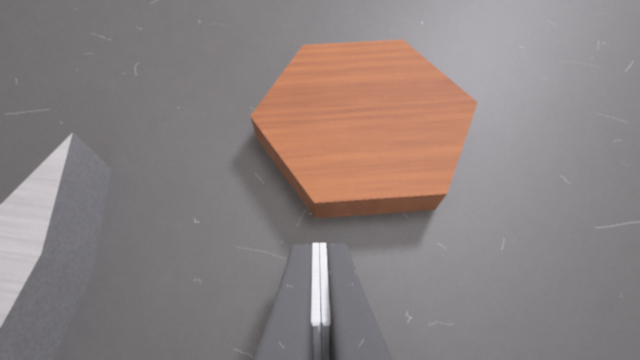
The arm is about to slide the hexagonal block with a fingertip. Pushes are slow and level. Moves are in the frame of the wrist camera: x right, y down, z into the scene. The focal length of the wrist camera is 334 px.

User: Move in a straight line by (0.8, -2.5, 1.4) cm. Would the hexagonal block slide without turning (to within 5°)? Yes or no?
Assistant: Yes

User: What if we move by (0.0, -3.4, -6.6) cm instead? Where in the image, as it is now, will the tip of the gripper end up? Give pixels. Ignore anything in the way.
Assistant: (318, 106)

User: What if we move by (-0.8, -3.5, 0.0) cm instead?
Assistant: (292, 147)

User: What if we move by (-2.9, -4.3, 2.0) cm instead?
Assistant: (241, 133)
